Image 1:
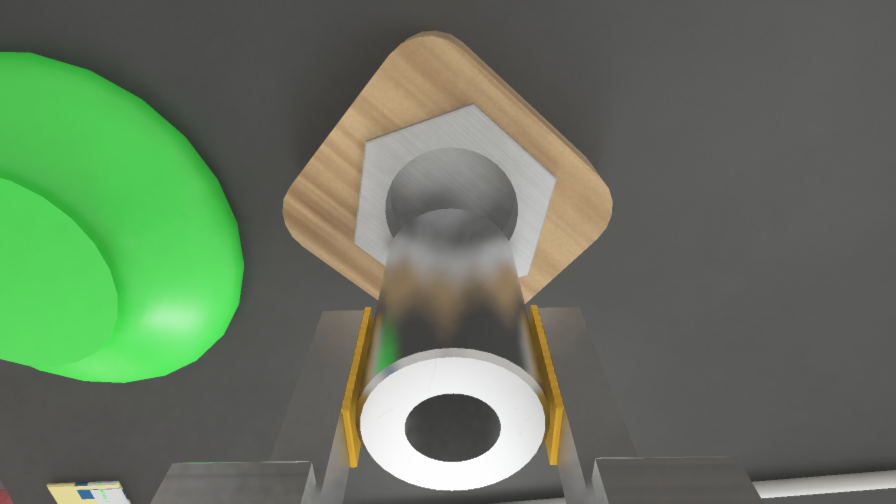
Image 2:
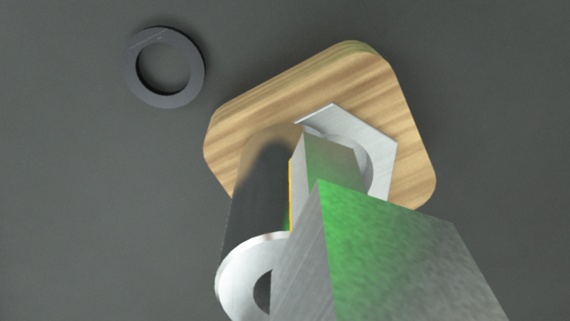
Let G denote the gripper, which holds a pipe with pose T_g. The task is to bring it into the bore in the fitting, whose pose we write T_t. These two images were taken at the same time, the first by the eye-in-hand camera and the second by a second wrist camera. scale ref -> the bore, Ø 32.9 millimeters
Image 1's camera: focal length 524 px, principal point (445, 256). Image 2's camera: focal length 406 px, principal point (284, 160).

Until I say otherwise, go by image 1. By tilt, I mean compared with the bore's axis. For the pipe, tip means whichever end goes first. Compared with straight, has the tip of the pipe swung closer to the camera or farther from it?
closer
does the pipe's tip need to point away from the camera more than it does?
yes
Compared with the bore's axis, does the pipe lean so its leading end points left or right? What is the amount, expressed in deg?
Left, 2°
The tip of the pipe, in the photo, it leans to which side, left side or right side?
left
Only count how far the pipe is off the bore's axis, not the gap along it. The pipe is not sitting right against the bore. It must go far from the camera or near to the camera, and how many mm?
Near to the camera, by 14 mm.
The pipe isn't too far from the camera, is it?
Yes, it is.
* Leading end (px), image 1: (450, 267)
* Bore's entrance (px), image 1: (451, 213)
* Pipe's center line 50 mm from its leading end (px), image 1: (452, 413)
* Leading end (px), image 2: (288, 168)
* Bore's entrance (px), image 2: (325, 177)
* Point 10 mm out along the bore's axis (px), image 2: (330, 193)
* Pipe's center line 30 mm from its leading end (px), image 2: (289, 225)
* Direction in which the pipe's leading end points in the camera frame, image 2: [0.00, -0.48, 0.87]
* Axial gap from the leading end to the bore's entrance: 2 mm
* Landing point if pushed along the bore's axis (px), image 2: (288, 164)
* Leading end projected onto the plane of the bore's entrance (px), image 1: (450, 263)
